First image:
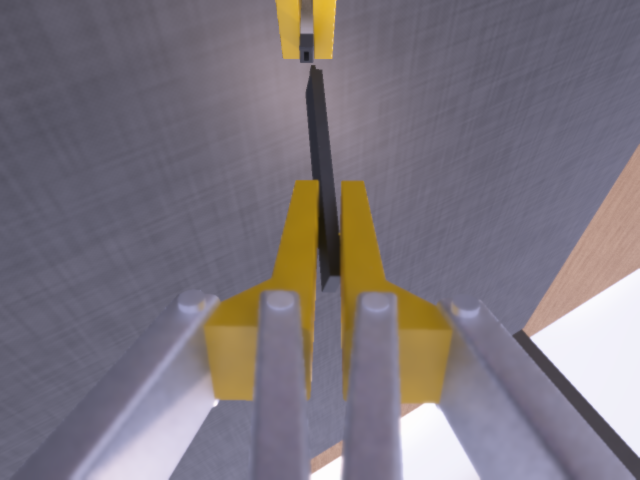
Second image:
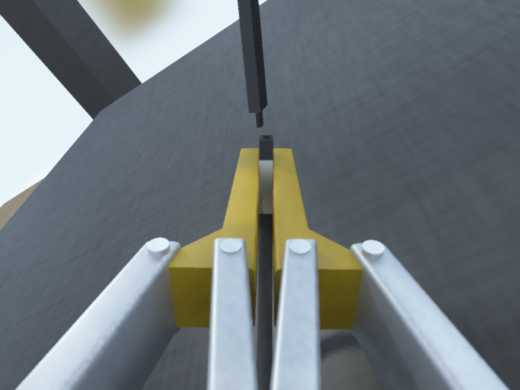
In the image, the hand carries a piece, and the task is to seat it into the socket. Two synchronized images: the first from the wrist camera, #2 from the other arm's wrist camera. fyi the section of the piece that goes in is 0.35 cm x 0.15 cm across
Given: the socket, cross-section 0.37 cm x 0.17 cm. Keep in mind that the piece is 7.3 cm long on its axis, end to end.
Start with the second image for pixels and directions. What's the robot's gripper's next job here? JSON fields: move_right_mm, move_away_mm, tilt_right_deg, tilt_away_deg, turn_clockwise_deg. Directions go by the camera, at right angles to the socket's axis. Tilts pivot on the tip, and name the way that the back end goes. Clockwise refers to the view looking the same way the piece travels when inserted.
{"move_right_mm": 1.9, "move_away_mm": -2.7, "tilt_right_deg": 6, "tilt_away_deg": 0, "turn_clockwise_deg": -11}
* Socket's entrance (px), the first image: (306, 56)
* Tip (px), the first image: (312, 68)
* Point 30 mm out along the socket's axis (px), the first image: (302, 132)
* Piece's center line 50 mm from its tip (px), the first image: (325, 205)
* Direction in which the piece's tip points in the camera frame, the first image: [-0.08, -0.88, 0.46]
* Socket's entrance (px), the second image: (266, 137)
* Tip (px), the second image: (260, 126)
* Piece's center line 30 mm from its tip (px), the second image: (250, 19)
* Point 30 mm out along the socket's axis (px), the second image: (267, 29)
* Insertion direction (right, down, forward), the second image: [0.00, 0.92, 0.40]
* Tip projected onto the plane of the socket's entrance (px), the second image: (260, 134)
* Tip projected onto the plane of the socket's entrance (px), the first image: (312, 62)
